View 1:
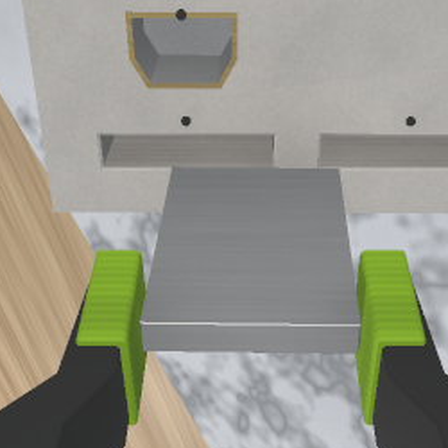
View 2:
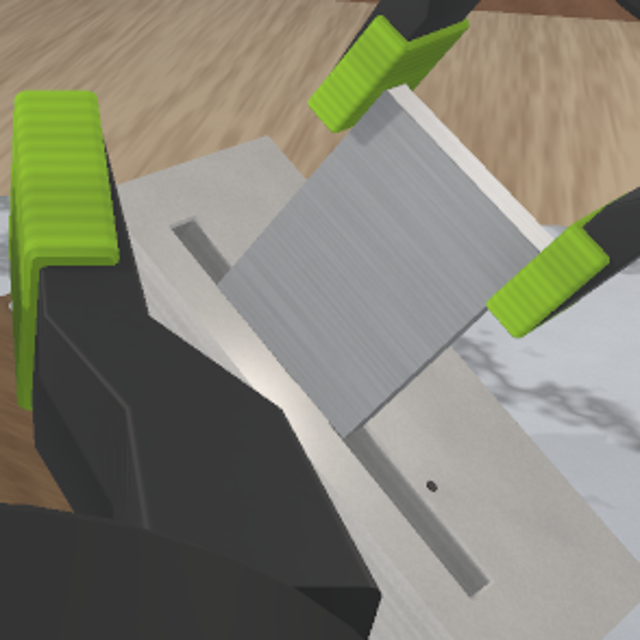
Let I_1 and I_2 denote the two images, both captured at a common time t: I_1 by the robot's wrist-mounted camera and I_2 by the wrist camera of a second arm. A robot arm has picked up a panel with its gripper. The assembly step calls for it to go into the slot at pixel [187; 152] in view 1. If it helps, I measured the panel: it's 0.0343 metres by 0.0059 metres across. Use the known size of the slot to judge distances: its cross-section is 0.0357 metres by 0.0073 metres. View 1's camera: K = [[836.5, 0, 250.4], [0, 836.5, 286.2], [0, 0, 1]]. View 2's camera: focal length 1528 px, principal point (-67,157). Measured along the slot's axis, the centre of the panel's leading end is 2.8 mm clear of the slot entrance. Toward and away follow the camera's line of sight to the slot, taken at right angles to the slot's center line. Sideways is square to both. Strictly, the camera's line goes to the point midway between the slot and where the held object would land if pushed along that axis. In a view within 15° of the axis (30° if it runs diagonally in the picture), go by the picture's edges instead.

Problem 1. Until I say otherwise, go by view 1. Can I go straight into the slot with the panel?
Not yet. Move the panel 1.45 cm left and 0.36 cm closer to the camera. Then push it straight in.
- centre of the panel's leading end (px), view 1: (255,180)
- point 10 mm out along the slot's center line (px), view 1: (184,174)
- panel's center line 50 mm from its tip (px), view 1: (250,330)
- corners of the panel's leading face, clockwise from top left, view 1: (172,166), (339,168), (337,193), (173,191)
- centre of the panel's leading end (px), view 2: (287,355)
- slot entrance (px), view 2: (243,296)
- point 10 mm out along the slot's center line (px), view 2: (274,263)
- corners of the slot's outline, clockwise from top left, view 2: (171,227), (195,218), (318,367), (295,379)
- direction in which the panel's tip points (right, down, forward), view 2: [-0.39, 0.65, 0.65]
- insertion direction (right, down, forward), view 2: [-0.42, 0.64, 0.64]
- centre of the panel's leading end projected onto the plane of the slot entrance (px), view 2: (278,364)
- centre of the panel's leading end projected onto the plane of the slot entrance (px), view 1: (255,173)
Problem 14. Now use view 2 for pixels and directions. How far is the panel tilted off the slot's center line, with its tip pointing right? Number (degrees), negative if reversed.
+1
